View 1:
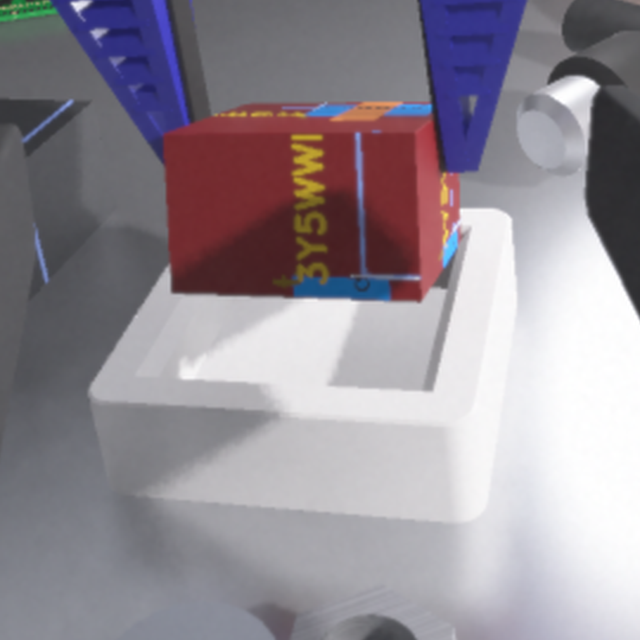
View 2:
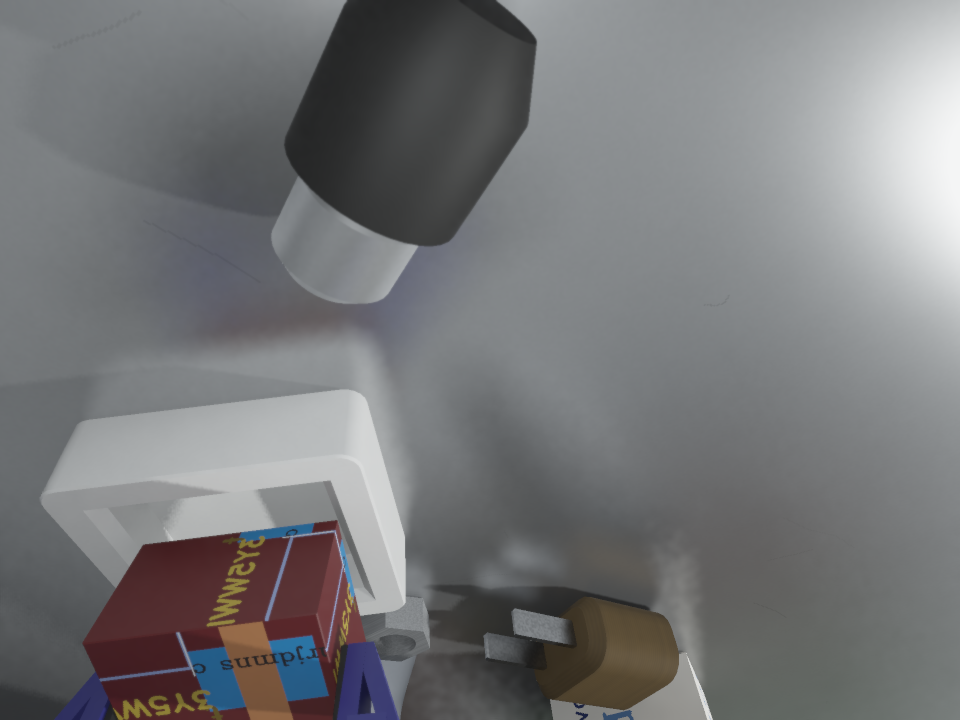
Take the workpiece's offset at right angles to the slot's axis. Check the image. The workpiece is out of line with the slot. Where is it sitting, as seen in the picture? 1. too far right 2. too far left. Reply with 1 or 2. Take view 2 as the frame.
1
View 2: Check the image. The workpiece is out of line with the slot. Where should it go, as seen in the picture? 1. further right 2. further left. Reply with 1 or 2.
2
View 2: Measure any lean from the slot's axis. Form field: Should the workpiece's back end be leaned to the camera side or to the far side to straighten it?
The back end should be leaned 17° to the far side.
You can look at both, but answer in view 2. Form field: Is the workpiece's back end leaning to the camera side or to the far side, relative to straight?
The back end leans 17° to the camera side.
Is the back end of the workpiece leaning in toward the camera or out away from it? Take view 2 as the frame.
toward
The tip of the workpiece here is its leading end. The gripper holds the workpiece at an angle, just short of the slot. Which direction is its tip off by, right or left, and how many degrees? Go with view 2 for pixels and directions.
Right, 7 degrees
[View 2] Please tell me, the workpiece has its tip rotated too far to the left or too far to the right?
Too far to the right.
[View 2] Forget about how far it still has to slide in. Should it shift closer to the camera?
Yes
